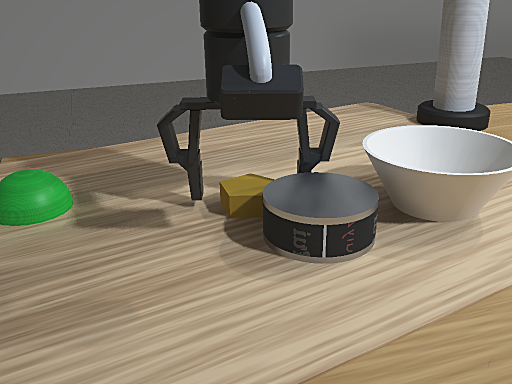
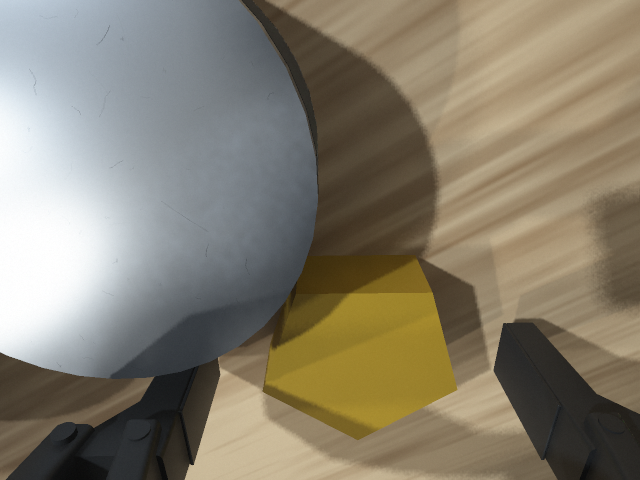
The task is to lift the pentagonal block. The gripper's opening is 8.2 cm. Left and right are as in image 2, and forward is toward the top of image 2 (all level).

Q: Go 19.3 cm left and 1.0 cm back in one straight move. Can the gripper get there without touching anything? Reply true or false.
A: false
